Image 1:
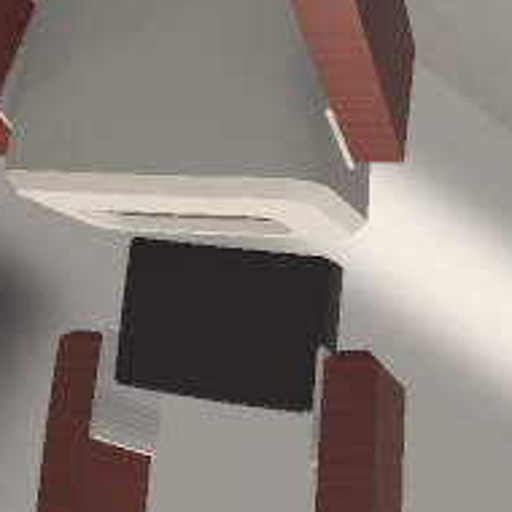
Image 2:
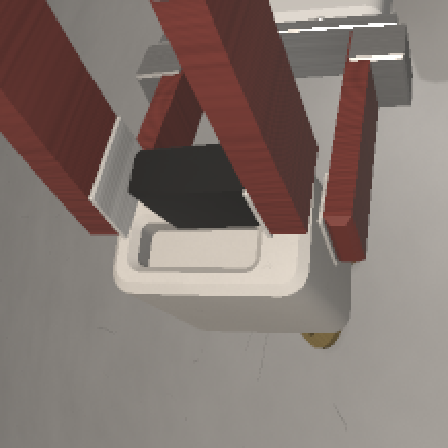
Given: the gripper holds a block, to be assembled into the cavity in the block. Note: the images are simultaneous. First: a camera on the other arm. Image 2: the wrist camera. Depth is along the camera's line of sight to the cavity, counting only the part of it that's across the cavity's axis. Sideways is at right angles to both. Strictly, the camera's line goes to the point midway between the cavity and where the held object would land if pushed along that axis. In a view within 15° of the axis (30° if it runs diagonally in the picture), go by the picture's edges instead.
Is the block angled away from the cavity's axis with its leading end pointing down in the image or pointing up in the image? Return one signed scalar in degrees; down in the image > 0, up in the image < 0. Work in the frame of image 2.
0

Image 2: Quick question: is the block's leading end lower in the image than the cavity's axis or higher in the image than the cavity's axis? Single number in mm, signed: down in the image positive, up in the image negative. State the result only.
-7.6

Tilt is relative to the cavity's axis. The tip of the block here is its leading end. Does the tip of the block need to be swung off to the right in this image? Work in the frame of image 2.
No.

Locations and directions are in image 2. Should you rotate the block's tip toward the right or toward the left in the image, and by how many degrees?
Toward the left, 3°

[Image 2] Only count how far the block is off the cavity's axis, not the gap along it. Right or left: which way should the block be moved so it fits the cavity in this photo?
left

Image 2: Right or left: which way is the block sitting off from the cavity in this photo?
right
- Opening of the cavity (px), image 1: [182, 222]
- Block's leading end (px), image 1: [235, 251]
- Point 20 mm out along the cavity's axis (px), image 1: [174, 342]
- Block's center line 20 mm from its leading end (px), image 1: [222, 380]
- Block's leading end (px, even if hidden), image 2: [235, 206]
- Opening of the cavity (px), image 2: [192, 242]
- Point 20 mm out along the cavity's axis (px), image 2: [157, 214]
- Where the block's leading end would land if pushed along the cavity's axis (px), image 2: [242, 214]
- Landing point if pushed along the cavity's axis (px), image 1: [238, 216]

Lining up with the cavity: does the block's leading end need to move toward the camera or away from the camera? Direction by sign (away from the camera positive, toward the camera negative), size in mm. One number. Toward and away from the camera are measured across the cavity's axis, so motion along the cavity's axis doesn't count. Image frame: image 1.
12.0
